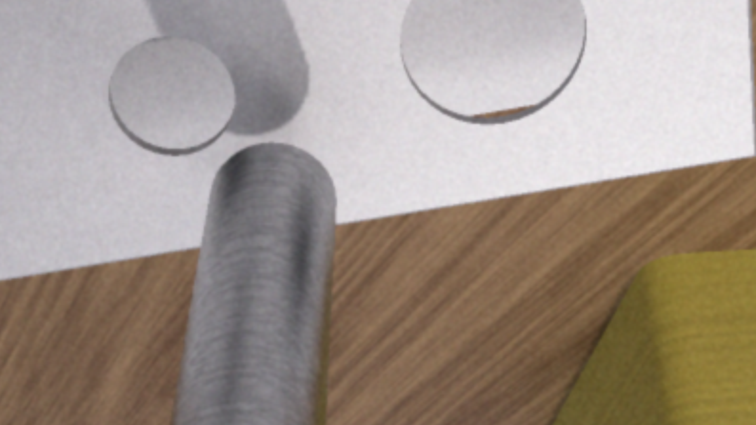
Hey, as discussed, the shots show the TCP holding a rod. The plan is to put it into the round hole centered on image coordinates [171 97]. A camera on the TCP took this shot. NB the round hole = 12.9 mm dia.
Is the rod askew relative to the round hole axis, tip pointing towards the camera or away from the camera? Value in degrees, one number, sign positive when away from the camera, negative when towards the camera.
0

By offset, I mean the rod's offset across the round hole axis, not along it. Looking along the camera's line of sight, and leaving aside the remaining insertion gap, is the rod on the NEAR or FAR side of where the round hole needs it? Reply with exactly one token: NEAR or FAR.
FAR

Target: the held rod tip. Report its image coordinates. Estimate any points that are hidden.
[273, 200]

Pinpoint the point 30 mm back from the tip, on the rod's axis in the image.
[254, 367]

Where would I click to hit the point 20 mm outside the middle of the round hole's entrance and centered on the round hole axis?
[150, 188]

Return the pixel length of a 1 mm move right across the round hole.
9.9

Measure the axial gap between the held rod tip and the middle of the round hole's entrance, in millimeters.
10.6 mm

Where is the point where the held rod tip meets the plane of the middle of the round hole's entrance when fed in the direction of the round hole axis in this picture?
[278, 152]
